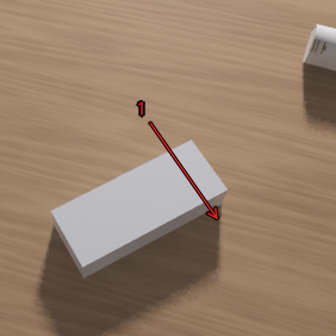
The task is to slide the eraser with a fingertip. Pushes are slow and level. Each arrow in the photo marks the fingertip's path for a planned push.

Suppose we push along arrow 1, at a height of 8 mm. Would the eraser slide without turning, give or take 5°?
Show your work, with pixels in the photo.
The push goes from (150, 122) to (216, 218).
In the photo, it goes mostly down.
The center of mass is at (138, 207).
The push's line passes right of the center of mass.
Pushing down, right of the center of mass, turns it clockwise.
Answer: No.
